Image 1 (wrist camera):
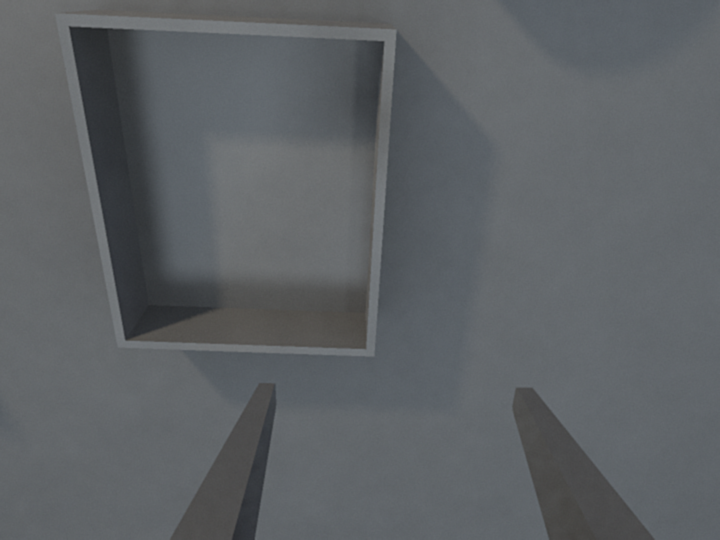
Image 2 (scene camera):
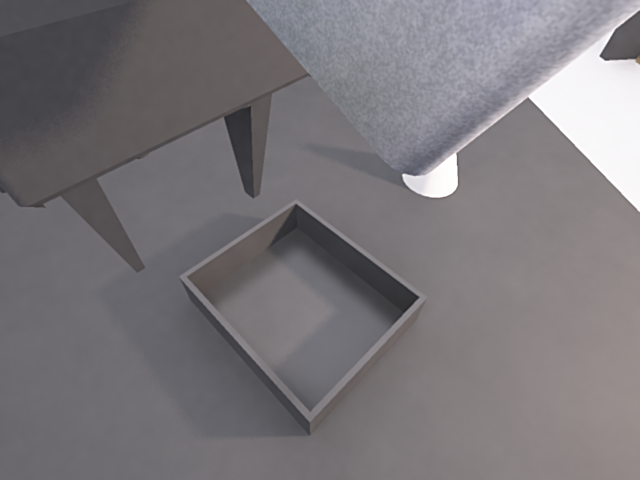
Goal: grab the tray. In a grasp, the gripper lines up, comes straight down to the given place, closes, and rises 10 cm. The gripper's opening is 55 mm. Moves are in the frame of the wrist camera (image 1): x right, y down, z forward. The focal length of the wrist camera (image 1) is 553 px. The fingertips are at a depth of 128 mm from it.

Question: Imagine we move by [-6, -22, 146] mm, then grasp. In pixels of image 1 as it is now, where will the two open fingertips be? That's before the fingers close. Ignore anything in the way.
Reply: [309, 283] and [420, 285]

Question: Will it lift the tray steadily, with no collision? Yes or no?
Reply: Yes

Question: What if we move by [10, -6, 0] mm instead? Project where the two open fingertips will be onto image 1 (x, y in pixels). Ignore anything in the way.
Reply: [318, 365] and [556, 369]

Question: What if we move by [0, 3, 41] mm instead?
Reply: [296, 374] and [476, 377]
